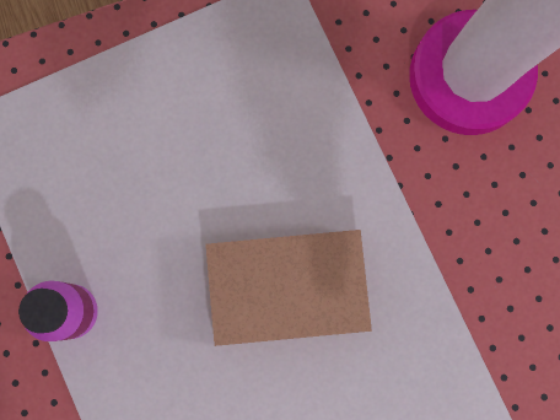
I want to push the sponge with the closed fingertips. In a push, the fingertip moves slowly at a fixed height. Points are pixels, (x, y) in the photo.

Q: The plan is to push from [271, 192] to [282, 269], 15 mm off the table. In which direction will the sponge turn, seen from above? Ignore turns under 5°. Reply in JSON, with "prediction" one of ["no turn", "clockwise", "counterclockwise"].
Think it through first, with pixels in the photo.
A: In the photo, it goes mostly down.
The center of mass is at [287, 288].
The push's line passes through the center of mass.
Pushing down, through the center of mass, slides it with almost no turn.
Answer: {"prediction": "no turn"}
